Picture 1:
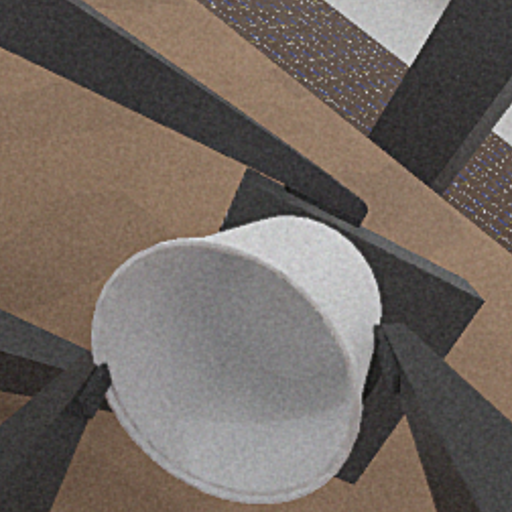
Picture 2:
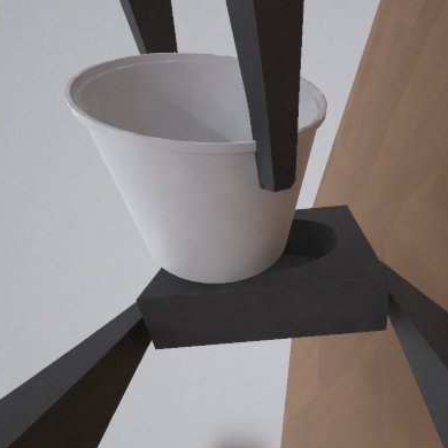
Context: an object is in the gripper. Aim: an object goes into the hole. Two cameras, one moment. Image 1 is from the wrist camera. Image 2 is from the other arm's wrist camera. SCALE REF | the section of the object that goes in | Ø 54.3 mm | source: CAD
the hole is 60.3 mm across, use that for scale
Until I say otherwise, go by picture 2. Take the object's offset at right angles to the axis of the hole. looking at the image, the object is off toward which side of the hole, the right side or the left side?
the left side
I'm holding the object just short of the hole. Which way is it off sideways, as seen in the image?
Left.
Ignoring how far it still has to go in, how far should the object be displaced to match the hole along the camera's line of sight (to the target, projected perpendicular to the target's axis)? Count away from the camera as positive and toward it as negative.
+9 mm
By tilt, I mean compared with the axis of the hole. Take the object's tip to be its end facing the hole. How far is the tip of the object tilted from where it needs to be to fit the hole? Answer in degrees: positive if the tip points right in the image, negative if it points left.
-7°
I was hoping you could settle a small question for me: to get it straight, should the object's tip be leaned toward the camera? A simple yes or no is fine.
Yes
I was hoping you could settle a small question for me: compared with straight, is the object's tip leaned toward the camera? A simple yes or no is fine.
No
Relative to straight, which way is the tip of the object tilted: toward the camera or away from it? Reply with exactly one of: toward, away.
away
